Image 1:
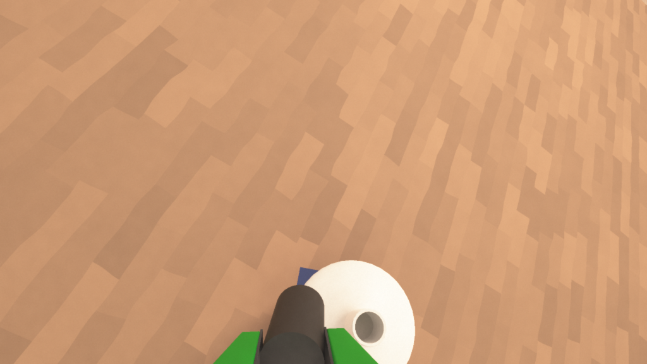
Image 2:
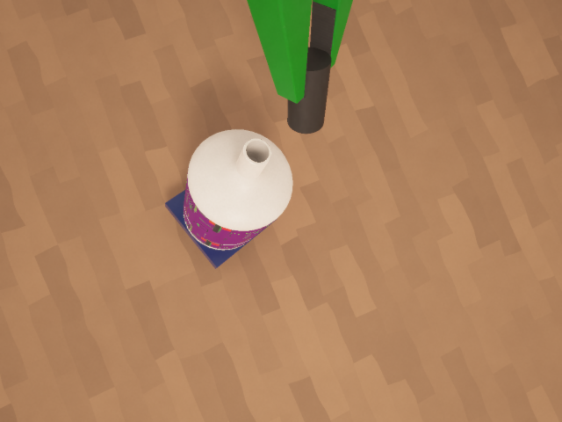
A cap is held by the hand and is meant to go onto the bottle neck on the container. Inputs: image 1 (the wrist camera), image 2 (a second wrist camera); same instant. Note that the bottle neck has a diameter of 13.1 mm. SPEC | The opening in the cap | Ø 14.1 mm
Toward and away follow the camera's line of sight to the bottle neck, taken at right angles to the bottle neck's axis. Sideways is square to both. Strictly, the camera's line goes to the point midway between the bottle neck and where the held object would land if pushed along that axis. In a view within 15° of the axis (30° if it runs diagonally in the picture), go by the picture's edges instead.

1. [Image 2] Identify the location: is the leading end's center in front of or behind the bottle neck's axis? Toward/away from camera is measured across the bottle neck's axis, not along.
behind
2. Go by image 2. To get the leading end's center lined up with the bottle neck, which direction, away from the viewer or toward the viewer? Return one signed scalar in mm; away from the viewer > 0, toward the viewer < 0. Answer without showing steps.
-24.1
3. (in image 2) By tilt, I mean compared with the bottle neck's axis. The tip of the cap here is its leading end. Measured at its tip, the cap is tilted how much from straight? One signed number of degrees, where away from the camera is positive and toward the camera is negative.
-10°
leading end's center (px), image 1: [300, 307]
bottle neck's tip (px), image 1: [369, 327]
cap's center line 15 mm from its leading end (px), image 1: [296, 330]
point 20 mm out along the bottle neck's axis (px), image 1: [383, 330]
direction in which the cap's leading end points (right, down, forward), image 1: [0.00, -0.09, 1.00]
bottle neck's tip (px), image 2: [257, 151]
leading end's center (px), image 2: [305, 121]
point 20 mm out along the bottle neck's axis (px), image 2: [269, 130]
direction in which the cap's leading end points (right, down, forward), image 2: [0.00, 0.59, 0.81]
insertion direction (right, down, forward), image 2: [-0.31, 0.27, 0.91]
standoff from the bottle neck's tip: 5.6 mm
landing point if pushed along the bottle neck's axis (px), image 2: [301, 127]
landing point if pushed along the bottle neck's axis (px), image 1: [299, 308]
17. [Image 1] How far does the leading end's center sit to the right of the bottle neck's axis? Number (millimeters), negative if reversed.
-25.5
